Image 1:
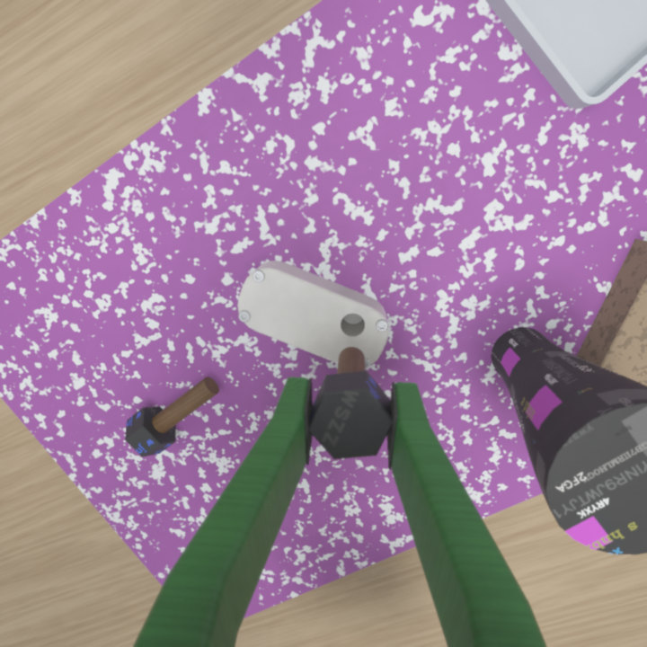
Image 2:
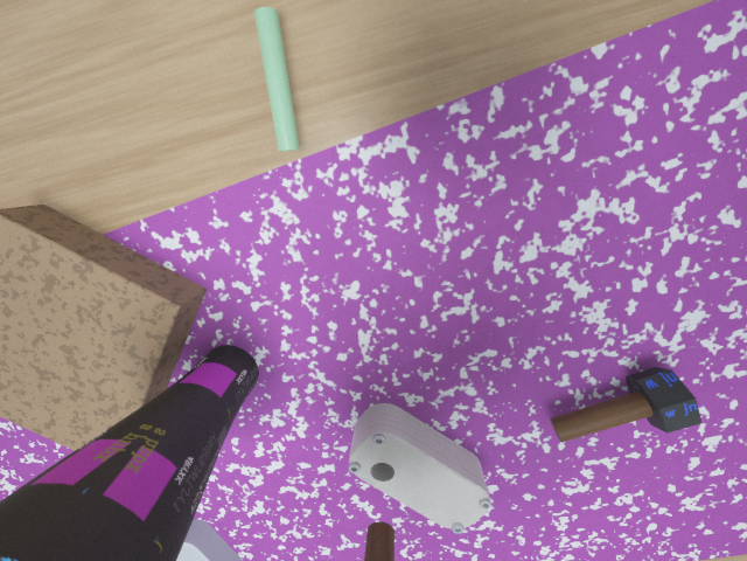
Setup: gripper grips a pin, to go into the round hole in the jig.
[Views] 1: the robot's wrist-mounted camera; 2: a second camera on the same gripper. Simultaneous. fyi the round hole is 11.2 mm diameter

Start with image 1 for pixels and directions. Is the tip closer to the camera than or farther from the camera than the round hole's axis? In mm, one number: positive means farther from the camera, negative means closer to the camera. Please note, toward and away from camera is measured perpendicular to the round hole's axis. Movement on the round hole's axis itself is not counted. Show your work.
Image 1: tip at [351, 359], round hole at [352, 325]
Image 2: tip at [381, 531], round hole at [382, 472]
Let g be the gap along the axis, d the offset away from image 1's camera, and s the offset to the right in image 1
s ≈ 0.2 mm
In image 1 it looks 13.5 mm out along the axis: 0.3 g + 0.95 d = 13.5
In image 2 it looks 19.5 mm out along the axis: 0.74 g - 0.66 d - 0.14 s = 19.5
Solving: g = 30.5 mm, d = 4.6 mm
Final answer: 4.6

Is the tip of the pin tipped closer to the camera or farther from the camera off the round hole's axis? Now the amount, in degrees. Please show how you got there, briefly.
If it were straight, the pin would be seen about 22° from end-on
It's seen about 22° from end-on
Its tail end leans 22 - 22 = 0°
Final answer: 0 degrees
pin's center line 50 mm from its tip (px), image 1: [350, 422]
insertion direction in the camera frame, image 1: [0.07, -0.30, 0.95]
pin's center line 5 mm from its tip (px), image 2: [380, 545]
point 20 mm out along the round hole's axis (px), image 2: [380, 513]
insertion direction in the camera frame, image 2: [0.08, -0.31, 0.95]
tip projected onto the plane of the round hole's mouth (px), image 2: [384, 464]
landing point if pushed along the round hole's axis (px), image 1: [352, 334]
